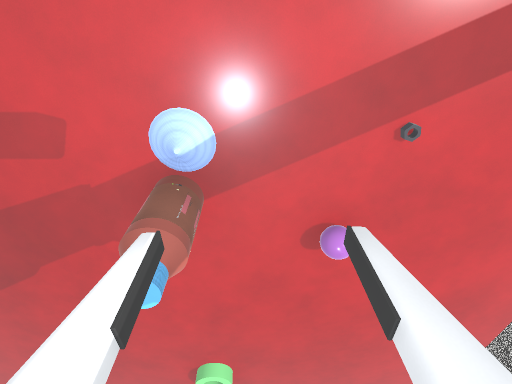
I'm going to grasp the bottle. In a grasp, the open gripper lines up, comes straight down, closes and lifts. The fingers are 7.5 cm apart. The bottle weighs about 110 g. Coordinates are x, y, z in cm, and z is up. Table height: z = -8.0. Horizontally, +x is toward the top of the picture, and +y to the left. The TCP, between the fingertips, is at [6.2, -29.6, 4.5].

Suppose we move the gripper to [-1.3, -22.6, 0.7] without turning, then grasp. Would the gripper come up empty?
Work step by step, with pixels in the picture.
Open fingertips: [94, 289] and [205, 286]
Their height above the table: 8.7 cm
Way in: clear.
The fingers overlap it by 1.9 cm from their tips.
They only catch its edge, so the first finger pushes it aside.
Answer: Yes.
